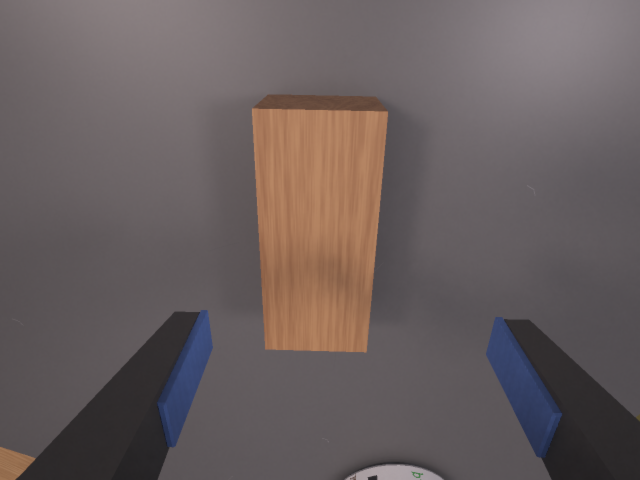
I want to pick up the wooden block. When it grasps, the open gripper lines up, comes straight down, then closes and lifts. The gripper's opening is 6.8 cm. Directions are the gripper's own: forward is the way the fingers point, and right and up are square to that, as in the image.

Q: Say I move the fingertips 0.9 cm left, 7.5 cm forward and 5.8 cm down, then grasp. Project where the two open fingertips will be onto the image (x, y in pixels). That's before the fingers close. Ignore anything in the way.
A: [246, 323] and [389, 327]

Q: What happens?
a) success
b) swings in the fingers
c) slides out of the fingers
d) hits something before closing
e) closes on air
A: a
